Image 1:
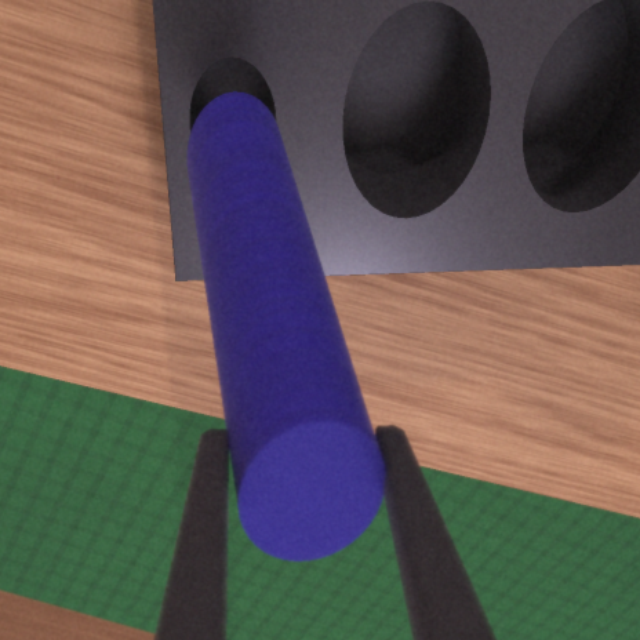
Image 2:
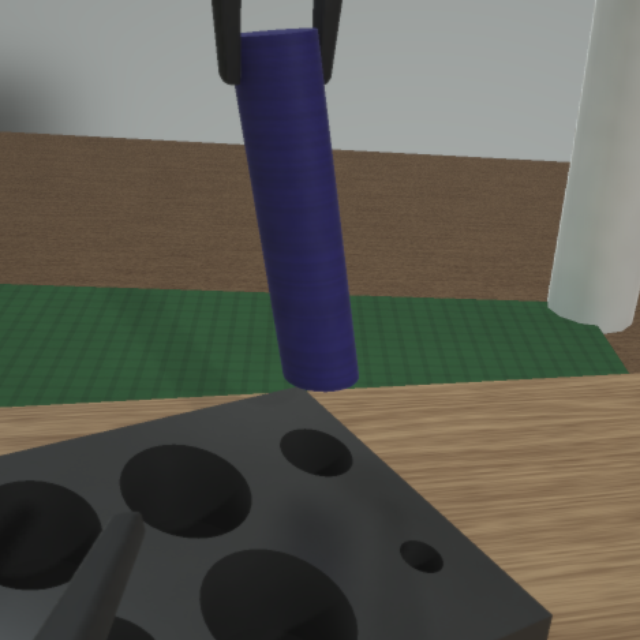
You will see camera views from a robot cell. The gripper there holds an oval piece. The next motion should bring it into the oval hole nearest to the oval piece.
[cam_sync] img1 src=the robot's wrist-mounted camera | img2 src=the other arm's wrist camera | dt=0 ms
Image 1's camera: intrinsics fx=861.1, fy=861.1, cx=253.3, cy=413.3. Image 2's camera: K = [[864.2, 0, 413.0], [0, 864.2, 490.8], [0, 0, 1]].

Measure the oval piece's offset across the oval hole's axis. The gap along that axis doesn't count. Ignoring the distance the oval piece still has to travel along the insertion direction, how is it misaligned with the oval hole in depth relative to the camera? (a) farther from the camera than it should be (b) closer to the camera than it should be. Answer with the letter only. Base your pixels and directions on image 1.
b
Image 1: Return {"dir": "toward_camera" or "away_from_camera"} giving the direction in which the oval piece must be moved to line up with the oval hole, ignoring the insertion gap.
{"dir": "away_from_camera"}
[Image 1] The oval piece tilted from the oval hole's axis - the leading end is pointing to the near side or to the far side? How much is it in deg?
Near side, 8°
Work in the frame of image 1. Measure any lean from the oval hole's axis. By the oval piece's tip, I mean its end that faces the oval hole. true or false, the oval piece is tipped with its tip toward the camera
true
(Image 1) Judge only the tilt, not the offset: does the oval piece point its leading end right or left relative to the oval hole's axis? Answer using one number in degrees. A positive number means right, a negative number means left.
-5
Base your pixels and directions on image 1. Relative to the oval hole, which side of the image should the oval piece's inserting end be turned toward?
Right
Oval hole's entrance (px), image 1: (233, 123)
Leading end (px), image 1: (235, 160)
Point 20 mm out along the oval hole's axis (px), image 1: (234, 152)
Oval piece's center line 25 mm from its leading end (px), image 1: (249, 221)
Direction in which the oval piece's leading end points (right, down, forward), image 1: [-0.13, -0.71, 0.69]
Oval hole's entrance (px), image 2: (316, 451)
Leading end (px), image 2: (320, 373)
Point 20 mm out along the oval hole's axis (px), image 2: (316, 401)
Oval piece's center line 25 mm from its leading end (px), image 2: (309, 299)
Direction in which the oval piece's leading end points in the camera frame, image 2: [0.08, 0.86, 0.51]
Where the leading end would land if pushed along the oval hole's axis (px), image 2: (319, 454)
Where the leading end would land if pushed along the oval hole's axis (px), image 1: (232, 115)
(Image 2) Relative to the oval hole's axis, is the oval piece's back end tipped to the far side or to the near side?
Far side
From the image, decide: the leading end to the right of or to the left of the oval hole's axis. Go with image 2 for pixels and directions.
Right
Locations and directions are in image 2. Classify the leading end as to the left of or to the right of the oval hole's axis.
Right
